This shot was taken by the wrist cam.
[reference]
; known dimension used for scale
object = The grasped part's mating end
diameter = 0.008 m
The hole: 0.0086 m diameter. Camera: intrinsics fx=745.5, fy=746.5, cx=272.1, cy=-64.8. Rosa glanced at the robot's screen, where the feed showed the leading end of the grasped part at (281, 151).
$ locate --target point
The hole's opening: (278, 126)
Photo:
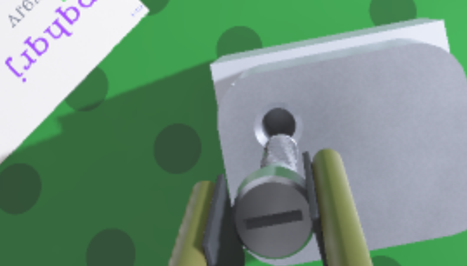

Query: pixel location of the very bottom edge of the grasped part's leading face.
(281, 167)

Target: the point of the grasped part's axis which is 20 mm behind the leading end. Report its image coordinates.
(277, 185)

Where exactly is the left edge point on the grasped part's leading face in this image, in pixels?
(264, 150)

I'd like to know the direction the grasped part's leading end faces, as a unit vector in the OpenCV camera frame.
[0.05, -0.05, 1.00]

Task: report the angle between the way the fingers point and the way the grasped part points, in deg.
4°

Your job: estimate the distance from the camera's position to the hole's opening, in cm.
18.9 cm

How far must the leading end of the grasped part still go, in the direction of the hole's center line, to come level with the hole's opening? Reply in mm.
Unclear from nearly end-on: about 6 to 26 mm. A side view would help.

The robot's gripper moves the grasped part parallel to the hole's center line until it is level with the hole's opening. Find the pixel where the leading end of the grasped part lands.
(282, 138)

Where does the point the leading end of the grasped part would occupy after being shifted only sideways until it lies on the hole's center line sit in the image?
(277, 137)

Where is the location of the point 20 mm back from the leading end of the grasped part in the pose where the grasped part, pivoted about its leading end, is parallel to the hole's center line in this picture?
(279, 170)

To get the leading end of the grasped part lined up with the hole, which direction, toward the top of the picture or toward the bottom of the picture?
Up

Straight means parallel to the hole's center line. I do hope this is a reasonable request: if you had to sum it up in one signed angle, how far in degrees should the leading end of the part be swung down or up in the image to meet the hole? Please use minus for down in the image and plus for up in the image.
-8°

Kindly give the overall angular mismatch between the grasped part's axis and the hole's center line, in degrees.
8°
